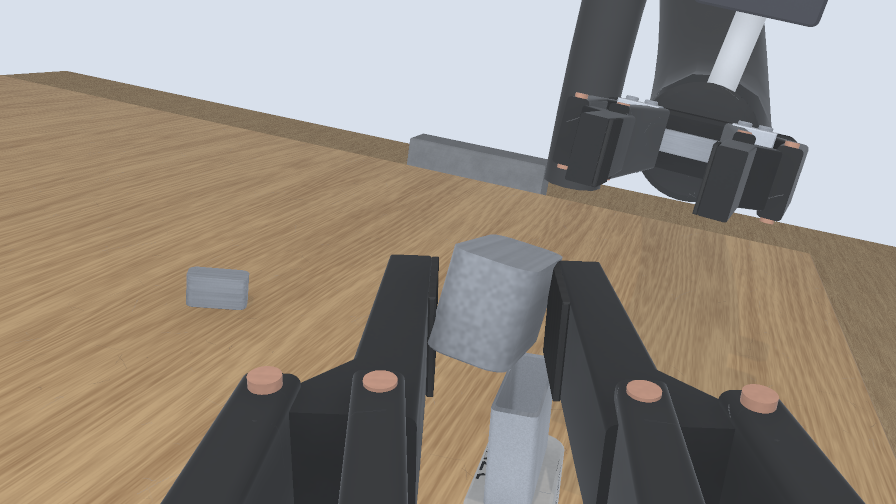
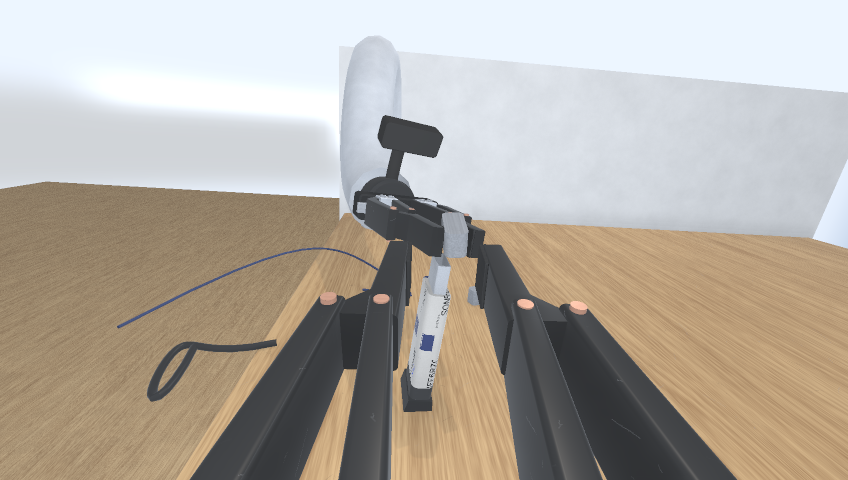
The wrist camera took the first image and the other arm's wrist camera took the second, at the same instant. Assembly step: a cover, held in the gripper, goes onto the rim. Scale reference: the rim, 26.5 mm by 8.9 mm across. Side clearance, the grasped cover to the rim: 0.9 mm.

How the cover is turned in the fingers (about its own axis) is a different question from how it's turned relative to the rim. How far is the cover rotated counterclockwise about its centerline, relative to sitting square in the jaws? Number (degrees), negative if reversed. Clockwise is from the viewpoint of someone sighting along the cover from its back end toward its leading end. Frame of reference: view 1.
-18

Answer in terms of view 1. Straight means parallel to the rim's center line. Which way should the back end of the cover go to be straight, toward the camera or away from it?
Toward the camera, by 9°.

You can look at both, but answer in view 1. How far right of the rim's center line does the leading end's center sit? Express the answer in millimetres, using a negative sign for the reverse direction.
-8.4

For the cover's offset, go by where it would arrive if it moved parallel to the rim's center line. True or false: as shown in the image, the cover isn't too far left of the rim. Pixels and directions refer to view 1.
False

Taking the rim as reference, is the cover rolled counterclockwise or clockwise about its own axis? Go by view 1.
clockwise

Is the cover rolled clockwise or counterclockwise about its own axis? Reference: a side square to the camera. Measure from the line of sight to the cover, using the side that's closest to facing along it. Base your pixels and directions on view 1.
clockwise

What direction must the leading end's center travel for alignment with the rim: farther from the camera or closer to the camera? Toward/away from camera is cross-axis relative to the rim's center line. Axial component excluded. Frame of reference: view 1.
farther

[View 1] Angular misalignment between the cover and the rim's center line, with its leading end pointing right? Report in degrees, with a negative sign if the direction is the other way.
-12
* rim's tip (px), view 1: (526, 381)
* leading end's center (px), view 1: (485, 342)
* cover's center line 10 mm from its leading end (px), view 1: (500, 292)
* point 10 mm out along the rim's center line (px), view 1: (530, 335)
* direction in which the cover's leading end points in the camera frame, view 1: [-0.27, 0.95, 0.17]
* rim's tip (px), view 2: (441, 259)
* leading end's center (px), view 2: (453, 245)
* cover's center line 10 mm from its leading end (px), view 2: (453, 233)
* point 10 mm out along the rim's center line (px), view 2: (444, 245)
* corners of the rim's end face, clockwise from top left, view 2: (432, 251), (444, 253), (451, 267), (438, 266)
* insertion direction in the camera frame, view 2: [-0.16, 0.94, 0.30]
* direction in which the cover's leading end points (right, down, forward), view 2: [0.00, 0.87, 0.49]
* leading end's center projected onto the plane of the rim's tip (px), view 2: (450, 257)
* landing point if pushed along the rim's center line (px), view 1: (482, 386)

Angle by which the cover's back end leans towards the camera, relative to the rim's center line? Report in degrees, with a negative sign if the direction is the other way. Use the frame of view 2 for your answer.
13

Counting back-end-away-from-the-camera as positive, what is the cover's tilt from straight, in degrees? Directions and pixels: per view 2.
-13 degrees

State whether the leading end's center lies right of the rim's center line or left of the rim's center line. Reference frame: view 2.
right

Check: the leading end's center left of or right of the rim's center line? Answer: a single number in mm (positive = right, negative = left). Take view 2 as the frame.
6.3
